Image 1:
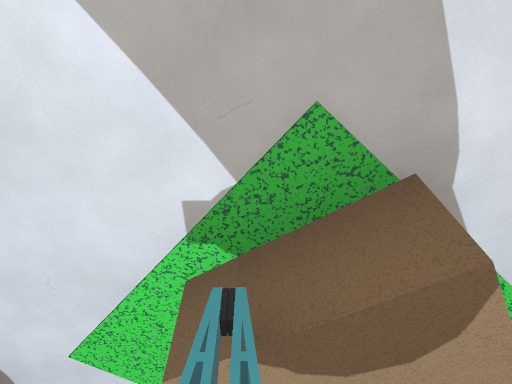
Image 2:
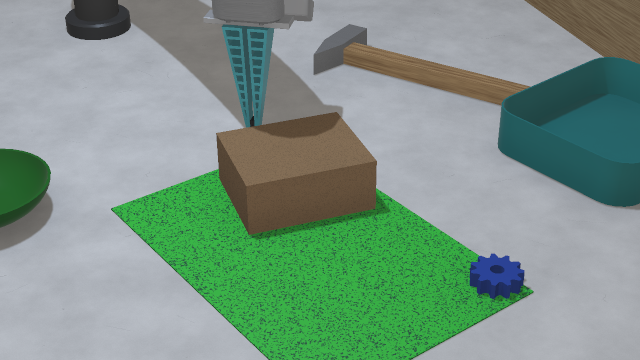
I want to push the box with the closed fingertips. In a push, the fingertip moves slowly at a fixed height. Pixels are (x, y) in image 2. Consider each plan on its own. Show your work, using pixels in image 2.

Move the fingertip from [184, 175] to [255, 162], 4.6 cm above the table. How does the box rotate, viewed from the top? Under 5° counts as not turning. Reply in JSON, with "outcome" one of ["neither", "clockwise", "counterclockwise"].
Center of mass: [295, 170]
The line of the push goes through the center of mass.
That leaves almost no lever to turn it.
Answer: {"outcome": "neither"}

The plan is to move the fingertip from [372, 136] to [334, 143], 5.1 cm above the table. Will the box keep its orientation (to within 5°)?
Center of mass: [295, 170]
The line of the push goes through the center of mass.
That leaves almost no lever to turn it.
Answer: Yes.
